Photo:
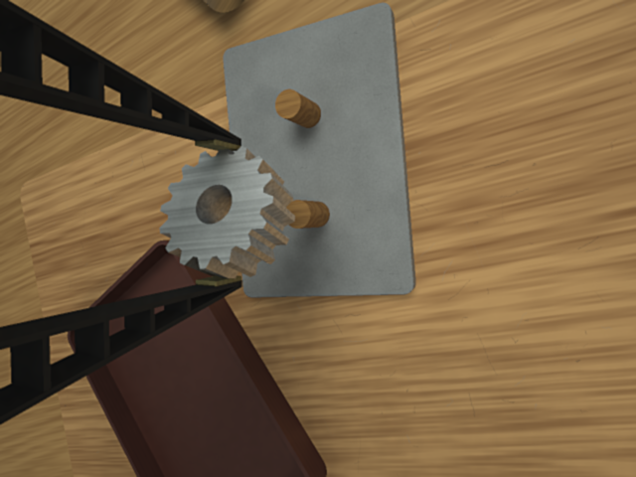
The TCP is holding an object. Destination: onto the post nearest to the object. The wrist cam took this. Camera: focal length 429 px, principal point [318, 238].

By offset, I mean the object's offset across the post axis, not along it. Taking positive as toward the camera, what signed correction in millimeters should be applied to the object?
+1.5 mm
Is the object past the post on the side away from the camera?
Yes
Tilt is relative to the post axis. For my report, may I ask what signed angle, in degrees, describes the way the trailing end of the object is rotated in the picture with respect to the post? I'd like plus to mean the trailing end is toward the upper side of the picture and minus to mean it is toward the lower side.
+21.0°
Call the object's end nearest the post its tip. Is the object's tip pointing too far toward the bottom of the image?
Yes
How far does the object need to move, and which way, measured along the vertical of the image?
3.0 mm toward the top
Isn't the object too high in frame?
No
